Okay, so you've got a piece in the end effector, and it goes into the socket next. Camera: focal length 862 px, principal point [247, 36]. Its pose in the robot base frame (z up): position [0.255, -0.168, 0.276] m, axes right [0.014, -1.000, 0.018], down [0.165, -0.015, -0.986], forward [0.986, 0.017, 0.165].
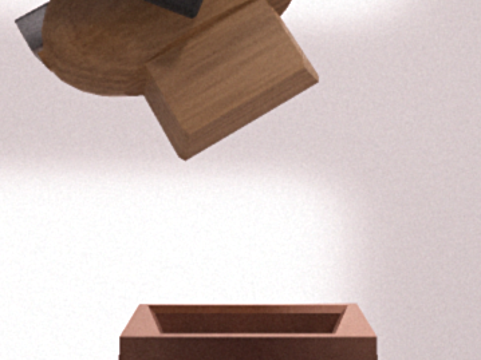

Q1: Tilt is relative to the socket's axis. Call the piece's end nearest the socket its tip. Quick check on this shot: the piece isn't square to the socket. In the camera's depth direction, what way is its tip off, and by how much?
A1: Toward the camera, 15°

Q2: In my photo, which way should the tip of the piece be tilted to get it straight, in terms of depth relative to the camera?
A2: Away from the camera

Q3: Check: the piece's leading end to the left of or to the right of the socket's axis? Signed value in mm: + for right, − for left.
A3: +0.4

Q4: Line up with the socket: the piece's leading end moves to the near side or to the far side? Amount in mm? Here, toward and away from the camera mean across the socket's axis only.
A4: far side, 2.4 mm

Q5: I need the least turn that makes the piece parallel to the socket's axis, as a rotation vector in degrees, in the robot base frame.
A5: [31, -13, 2]

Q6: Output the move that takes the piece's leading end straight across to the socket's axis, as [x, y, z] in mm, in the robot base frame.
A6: [2.4, 0.4, 0.1]

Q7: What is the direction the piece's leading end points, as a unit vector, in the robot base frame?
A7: [-0.17, -0.52, -0.84]

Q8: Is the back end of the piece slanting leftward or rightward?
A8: It slants leftward.

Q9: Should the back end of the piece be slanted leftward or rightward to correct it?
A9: It should be slanted rightward.
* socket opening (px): [247, 318]
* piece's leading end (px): [250, 111]
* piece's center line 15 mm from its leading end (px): [202, 32]
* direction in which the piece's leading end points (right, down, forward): [0.51, 0.80, -0.31]
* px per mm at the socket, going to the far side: 1.5
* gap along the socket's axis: 31.5 mm
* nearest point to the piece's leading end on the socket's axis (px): [247, 111]
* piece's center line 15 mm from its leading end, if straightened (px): [250, 14]
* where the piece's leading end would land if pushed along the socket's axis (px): [250, 322]
